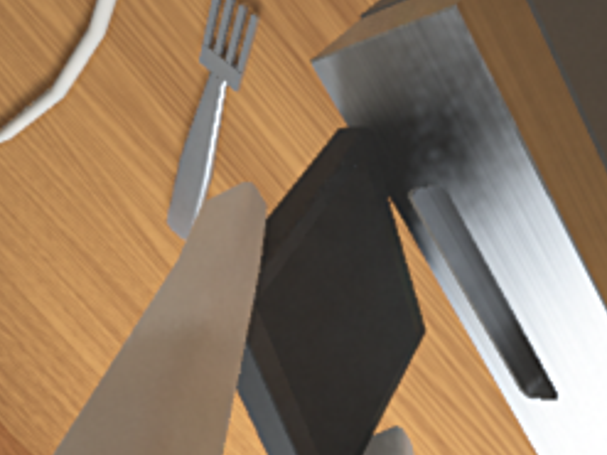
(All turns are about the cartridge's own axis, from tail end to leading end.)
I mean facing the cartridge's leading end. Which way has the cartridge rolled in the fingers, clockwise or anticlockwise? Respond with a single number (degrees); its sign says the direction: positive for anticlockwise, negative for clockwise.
13
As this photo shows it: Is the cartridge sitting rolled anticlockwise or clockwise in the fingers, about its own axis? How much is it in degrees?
Clockwise, 13°
